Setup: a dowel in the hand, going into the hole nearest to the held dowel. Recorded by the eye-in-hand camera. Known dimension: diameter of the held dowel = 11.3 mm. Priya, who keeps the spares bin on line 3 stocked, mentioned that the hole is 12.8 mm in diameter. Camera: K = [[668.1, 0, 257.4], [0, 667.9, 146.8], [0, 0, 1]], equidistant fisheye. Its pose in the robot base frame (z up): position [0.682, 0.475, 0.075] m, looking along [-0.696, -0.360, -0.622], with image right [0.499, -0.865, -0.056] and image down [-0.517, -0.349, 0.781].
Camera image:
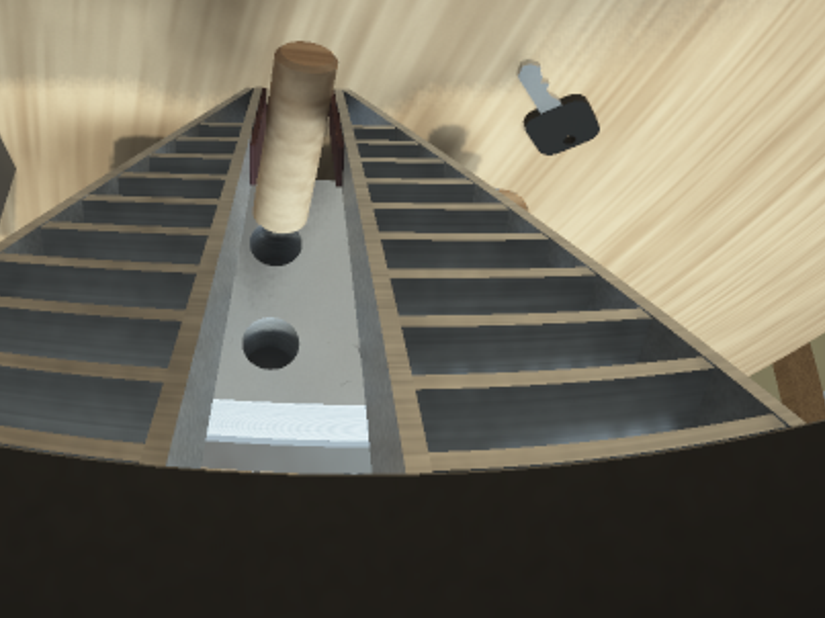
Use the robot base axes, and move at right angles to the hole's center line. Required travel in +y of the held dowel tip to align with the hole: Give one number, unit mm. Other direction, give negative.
0.4

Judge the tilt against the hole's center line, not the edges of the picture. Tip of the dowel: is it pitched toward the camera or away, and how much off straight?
Toward, 17°

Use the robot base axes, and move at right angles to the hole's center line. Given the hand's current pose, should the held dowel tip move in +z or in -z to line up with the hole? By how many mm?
-z, 8.0 mm

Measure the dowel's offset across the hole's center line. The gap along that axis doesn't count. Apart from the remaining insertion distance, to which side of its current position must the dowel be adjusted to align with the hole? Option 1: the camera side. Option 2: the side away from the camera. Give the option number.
2

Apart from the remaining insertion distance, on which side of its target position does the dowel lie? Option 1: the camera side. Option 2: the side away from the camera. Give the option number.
1

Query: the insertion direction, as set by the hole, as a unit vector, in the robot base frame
[-0.87, -0.50, 0.00]

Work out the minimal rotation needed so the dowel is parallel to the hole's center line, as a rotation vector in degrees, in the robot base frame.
[8, -15, 5]

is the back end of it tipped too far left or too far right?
right

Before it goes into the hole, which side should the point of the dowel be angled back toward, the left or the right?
It should be angled back toward the right.

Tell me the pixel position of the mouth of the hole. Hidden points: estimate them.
(275, 243)

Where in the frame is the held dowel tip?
(279, 217)

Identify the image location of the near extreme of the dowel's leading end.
(279, 233)

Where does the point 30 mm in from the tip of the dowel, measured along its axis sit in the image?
(300, 92)

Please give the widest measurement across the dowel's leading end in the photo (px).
46 px

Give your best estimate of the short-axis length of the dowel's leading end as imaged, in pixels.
29 px

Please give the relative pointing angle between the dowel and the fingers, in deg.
75°

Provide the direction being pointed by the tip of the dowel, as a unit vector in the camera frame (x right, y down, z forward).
[-0.11, 0.82, 0.57]

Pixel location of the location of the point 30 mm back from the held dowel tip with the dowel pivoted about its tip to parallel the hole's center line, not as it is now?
(284, 123)

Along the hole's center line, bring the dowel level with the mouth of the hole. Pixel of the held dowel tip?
(276, 272)

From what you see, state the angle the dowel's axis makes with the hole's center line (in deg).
18°
